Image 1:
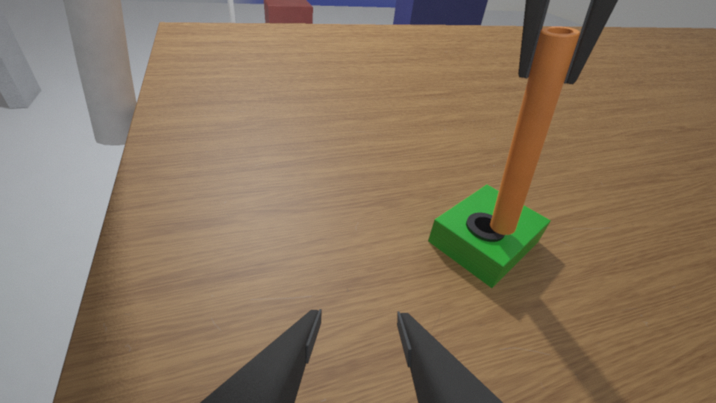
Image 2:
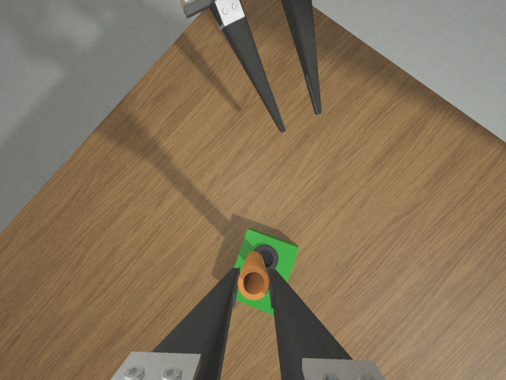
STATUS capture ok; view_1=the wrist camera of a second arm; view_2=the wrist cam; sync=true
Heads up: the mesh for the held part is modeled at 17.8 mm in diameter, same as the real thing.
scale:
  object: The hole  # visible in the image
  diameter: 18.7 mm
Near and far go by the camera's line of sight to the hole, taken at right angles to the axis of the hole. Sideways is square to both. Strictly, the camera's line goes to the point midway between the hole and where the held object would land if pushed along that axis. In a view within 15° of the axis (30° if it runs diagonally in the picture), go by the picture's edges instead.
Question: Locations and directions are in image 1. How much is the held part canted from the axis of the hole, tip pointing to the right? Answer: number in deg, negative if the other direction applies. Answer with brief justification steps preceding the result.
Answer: Tip at x=502, y=226
50 mm back along its center line: x=519, y=170
If it were straight, that would be at x=529, y=171
The difference has a component of 9.6 px to the left
At about 1.65 px/mm, that's 9.6 / 1.65 = 5.8 mm
Its tail end leans asin(5.8 / 50) = 7° that way, so its tip points to the right
Answer: 7

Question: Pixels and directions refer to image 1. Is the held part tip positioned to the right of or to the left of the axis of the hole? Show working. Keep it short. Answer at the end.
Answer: Tip at x=502, y=226, hole at x=486, y=224
Gap along the axis ≈ 3.9 mm
Pushed straight in, it lands at x=501, y=230
Its miss has a component of 15.3 px to the right
Scale that way ≈ 1.42 px/mm
Offset = 15.3 / 1.42 = 10.8 mm
Answer: Right

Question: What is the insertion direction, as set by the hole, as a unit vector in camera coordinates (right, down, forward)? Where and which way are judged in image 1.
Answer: [-0.09, 0.77, 0.63]

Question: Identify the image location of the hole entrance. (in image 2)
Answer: x=264, y=258

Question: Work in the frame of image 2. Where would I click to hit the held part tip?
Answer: x=254, y=259

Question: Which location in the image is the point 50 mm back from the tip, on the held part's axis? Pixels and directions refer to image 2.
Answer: x=254, y=265

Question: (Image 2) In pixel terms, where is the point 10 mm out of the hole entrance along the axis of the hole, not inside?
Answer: x=263, y=260

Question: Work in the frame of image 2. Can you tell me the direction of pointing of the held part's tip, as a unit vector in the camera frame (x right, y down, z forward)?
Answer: [0.01, 0.18, 0.98]

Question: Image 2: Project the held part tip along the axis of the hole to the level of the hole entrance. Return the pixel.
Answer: x=254, y=259

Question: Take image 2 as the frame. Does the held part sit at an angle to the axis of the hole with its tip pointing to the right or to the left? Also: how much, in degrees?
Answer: Left, 7°

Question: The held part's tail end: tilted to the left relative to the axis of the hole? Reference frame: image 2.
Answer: No

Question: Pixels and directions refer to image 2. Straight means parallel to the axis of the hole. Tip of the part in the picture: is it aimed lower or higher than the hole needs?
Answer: lower

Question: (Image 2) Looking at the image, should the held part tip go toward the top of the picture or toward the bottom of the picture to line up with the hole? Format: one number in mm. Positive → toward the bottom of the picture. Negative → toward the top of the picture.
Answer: -0.4

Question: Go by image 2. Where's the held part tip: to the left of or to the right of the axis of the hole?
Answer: Left

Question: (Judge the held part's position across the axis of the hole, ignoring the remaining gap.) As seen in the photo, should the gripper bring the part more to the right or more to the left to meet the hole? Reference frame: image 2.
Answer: It should bring it more to the right.
